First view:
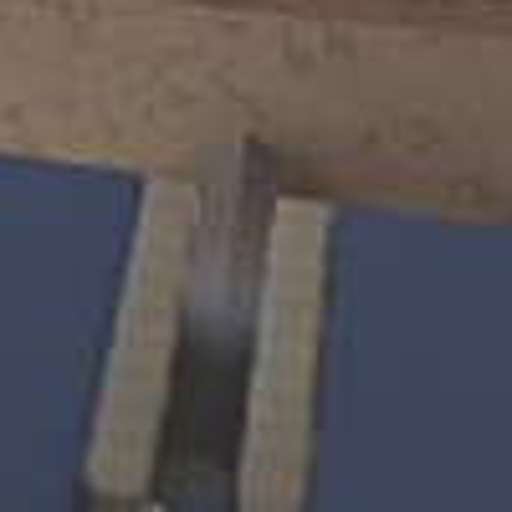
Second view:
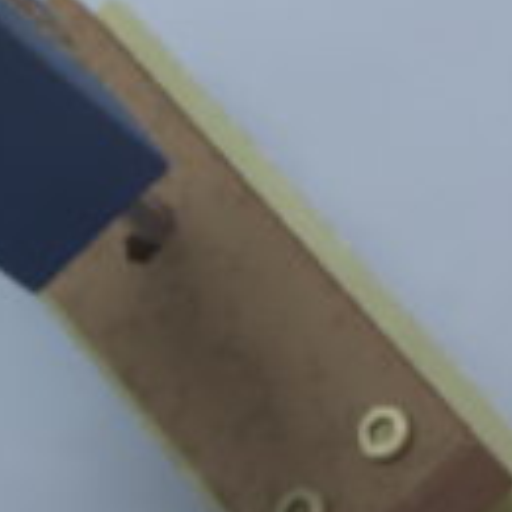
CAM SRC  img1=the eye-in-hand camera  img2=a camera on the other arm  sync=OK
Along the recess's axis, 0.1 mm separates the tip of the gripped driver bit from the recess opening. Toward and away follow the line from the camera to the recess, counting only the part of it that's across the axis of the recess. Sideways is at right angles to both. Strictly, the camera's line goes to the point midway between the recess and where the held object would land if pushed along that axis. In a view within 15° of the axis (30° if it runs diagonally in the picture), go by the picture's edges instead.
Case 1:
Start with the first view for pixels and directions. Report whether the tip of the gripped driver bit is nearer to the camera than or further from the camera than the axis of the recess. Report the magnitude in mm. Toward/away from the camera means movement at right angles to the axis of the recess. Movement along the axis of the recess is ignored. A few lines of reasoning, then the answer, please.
The first view: leading end at [242, 165], recess at [236, 204]
The second view: leading end at [160, 226], recess at [143, 243]
Let g be the gap along the axis, d the offset away from the first view's camera, and s the offset to the right in the first view
s ≈ 0.0 mm
In the first view it looks -1.8 mm out along the axis: 0.35 g + 0.94 d = -1.8
In the second view it looks -0.2 mm out along the axis: 0.62 g + 0.15 d - 0.77 s = -0.2
Solving: g = 0.2 mm, d = -2.0 mm
Answer: Nearer, 2.0 mm

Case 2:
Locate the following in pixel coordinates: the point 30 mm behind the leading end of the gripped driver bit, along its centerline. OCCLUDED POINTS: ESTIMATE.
[202, 432]

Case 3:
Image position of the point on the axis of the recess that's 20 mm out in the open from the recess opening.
[210, 375]

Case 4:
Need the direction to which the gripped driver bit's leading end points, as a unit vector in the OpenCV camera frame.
[0.09, -0.36, 0.93]

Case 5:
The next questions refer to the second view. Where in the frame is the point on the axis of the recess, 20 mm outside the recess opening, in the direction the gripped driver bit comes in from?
[12, 138]

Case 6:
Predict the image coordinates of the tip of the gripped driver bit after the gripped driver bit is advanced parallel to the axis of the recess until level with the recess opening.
[161, 227]

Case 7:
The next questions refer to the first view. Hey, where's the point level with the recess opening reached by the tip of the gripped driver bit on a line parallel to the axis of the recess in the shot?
[242, 164]

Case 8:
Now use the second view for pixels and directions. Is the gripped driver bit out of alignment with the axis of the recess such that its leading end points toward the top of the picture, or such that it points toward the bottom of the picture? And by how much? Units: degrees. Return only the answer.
0 degrees

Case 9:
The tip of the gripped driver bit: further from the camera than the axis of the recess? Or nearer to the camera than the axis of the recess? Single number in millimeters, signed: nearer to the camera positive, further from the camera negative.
0.4
